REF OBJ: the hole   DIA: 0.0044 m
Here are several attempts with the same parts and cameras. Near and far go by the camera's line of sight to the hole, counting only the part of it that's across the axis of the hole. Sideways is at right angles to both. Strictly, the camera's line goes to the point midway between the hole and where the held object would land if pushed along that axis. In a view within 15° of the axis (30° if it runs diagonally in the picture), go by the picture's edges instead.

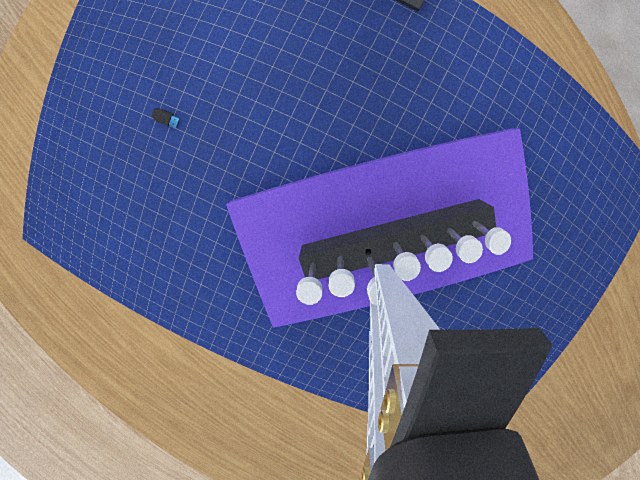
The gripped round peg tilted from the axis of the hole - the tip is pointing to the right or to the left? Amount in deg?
2° left
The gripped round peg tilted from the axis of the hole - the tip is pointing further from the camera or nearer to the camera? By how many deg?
6° further

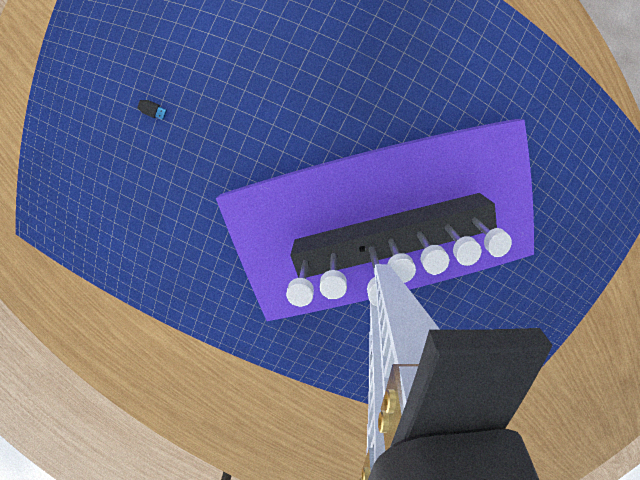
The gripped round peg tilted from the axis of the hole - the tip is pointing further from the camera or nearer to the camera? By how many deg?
4° further

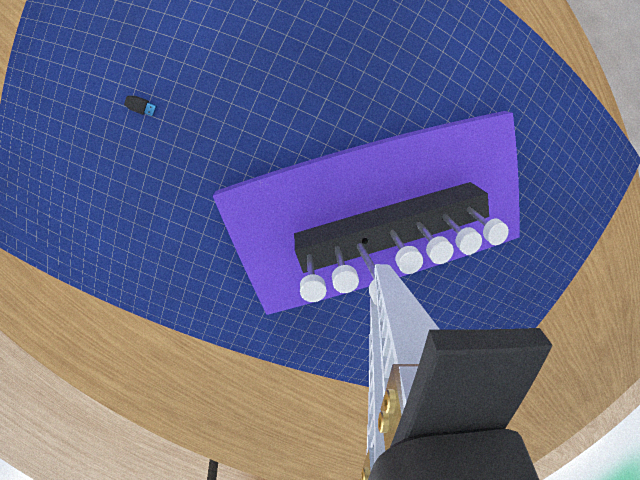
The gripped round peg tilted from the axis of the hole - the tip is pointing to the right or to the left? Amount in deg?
4° left
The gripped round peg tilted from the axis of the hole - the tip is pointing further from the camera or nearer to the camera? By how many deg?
4° further

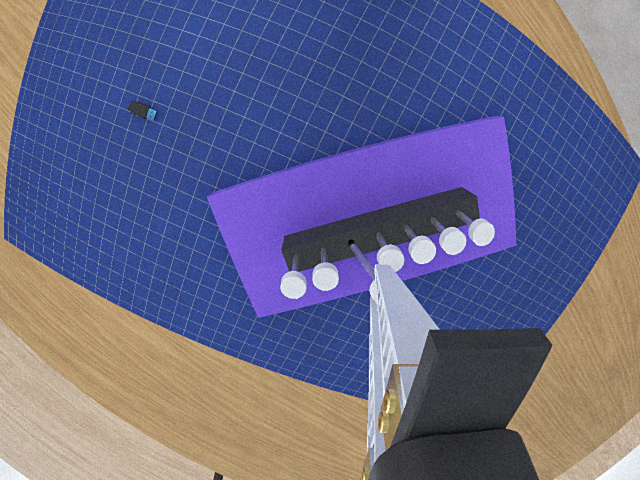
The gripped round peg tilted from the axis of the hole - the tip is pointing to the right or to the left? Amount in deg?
10° left

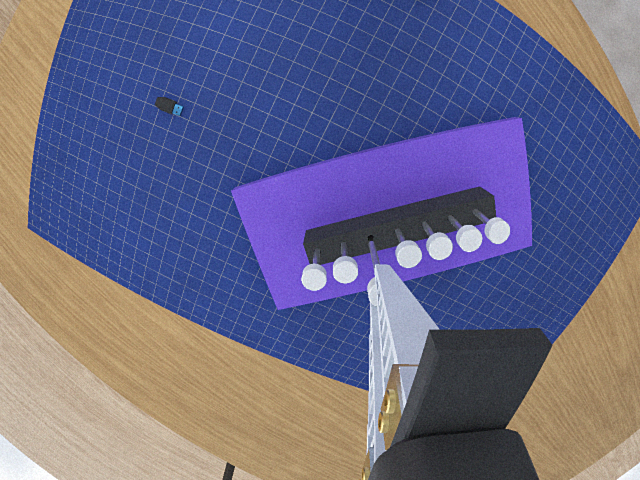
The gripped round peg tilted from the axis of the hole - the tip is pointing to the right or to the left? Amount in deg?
0°
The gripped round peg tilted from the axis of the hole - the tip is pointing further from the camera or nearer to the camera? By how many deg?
0°

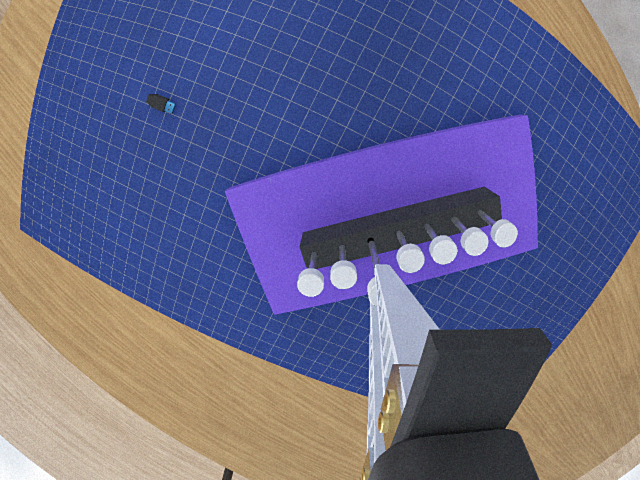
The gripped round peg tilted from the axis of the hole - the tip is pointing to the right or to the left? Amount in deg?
0°
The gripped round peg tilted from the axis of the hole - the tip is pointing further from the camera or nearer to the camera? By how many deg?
0°

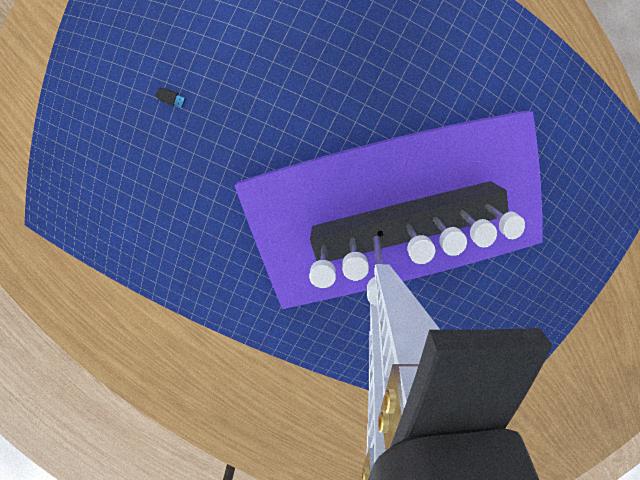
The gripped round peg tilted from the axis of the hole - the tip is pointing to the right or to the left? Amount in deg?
4° right
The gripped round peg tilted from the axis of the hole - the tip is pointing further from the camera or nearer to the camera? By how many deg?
3° nearer

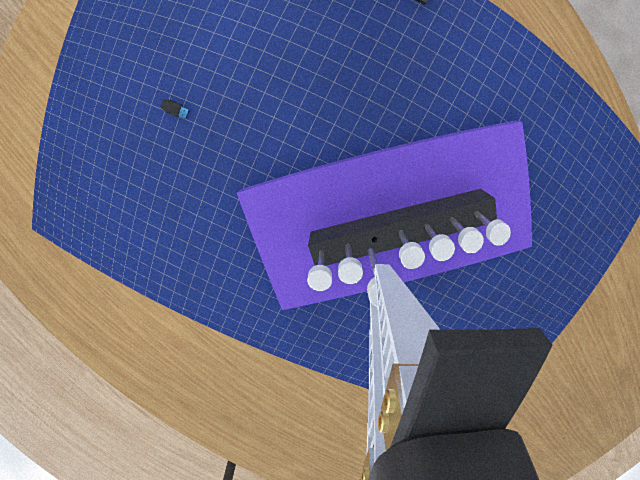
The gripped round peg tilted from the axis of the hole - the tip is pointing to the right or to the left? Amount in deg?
2° left
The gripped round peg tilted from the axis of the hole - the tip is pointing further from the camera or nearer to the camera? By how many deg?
5° further
